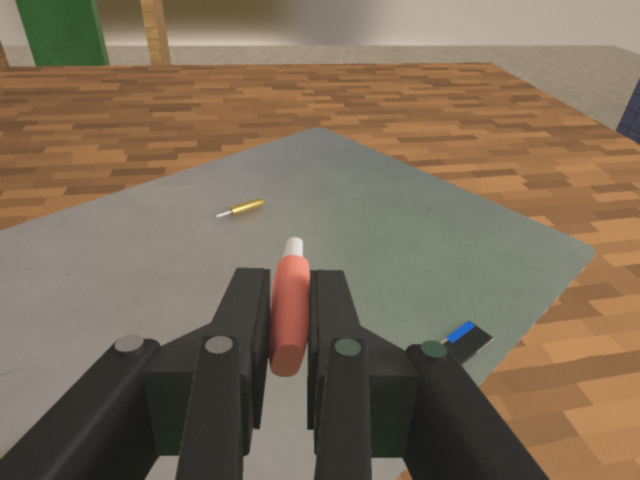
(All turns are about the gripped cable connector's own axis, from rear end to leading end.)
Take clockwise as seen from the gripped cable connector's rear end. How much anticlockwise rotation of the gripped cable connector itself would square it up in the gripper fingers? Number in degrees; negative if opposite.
11
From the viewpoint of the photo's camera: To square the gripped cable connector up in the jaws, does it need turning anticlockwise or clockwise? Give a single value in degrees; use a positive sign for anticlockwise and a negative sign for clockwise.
11
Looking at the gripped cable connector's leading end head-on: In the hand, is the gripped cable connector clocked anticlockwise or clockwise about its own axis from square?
Anticlockwise
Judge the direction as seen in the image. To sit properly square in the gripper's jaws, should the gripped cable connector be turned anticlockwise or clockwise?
Anticlockwise
